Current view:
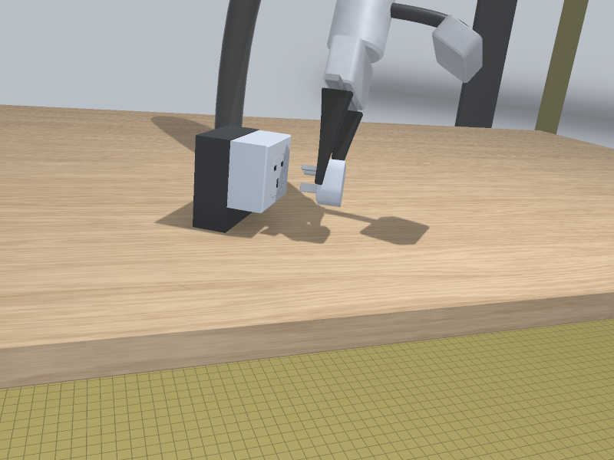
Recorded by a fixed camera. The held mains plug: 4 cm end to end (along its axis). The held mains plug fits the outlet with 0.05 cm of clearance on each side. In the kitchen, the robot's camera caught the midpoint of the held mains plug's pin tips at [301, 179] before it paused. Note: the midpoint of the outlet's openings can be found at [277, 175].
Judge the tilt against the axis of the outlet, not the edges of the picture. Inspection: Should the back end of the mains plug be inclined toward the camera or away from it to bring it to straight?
The back end should be inclined 6.3° toward the camera.
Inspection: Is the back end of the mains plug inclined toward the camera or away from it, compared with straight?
The back end is inclined 6.3° away from the camera.
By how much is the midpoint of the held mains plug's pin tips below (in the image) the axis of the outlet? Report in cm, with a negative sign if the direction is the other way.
-0.01
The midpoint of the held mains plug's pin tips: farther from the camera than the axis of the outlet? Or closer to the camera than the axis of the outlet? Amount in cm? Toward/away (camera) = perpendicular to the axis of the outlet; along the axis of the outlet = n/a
Can't tell exactly from this view: somewhere between 1.00 cm closer and 0.50 cm farther. A closer look or another angle would help.
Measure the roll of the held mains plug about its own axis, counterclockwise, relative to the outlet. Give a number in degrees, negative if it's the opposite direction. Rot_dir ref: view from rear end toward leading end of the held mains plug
-23.4
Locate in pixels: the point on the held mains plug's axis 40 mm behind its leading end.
[342, 184]
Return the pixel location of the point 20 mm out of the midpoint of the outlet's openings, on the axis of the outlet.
[297, 178]
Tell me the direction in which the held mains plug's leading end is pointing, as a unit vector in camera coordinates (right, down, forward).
[-0.99, -0.13, 0.10]
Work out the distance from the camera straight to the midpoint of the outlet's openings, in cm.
53.3 cm
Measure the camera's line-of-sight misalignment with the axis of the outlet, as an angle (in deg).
74.1 degrees
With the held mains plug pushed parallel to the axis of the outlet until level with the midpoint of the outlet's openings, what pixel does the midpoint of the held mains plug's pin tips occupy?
[277, 175]
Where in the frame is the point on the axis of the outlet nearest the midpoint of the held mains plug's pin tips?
[301, 179]
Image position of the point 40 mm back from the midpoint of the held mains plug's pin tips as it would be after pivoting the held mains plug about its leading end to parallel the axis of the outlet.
[342, 185]
